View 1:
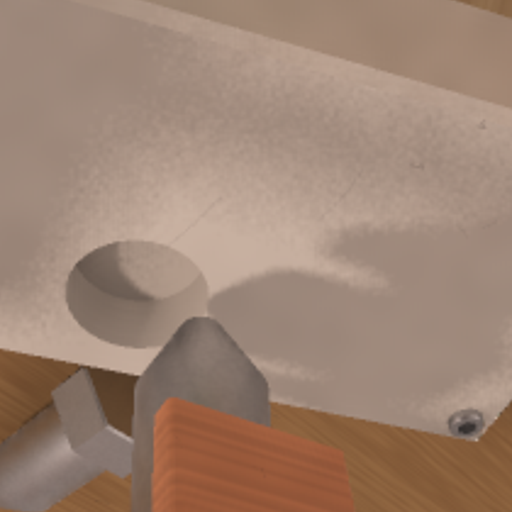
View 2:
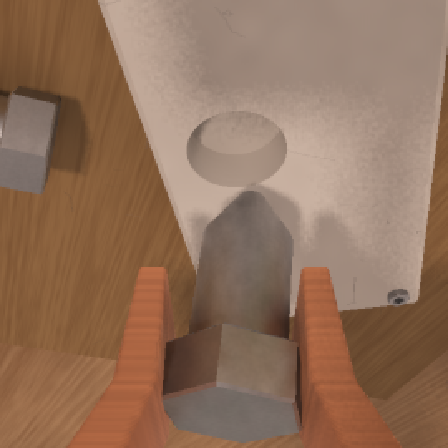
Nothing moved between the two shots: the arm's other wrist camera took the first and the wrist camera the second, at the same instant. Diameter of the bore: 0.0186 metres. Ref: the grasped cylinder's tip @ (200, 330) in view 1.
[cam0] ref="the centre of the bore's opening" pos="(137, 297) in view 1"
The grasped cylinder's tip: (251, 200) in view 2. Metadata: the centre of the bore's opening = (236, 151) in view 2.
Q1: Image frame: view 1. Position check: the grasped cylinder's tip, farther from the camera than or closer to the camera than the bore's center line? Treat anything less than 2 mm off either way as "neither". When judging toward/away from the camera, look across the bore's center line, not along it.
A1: neither
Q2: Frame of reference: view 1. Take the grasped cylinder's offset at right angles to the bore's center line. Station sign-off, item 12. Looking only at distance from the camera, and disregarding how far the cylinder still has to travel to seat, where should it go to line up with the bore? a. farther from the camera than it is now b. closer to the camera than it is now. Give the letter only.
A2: b
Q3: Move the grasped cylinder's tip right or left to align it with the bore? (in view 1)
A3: left
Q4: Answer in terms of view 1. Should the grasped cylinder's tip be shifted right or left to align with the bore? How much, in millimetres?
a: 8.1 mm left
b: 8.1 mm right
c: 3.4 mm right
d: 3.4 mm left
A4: a
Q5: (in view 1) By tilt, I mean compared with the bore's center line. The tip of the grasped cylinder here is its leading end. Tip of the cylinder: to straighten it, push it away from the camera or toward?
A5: Away
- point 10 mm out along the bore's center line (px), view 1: (135, 353)
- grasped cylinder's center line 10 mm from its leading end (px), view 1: (201, 395)
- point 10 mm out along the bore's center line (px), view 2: (238, 190)
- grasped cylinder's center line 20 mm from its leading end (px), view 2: (243, 289)
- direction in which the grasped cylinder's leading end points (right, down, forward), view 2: [0.09, -0.82, 0.57]
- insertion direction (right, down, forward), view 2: [-0.02, -0.79, 0.61]
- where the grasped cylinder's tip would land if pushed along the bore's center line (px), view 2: (250, 181)
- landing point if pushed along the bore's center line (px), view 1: (200, 303)
